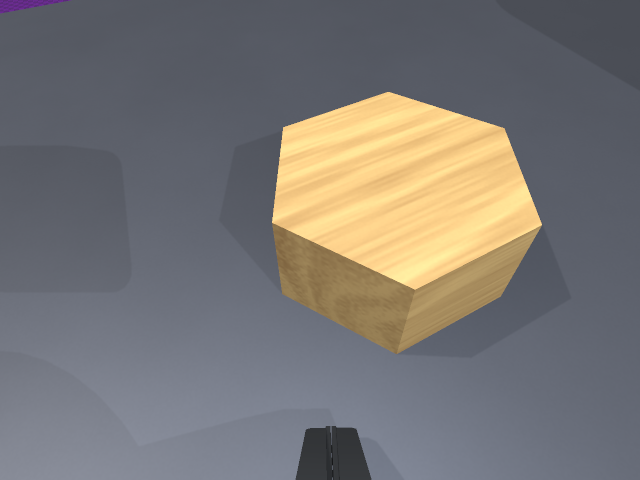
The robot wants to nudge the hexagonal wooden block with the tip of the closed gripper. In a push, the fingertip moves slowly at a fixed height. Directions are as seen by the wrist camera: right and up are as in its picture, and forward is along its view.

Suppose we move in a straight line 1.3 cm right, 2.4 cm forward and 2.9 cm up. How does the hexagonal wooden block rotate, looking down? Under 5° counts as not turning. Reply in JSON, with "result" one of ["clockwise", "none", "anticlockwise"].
{"result": "none"}

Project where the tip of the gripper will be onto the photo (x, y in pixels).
(376, 295)

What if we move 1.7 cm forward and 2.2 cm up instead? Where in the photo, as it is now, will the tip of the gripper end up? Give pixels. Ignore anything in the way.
(329, 328)
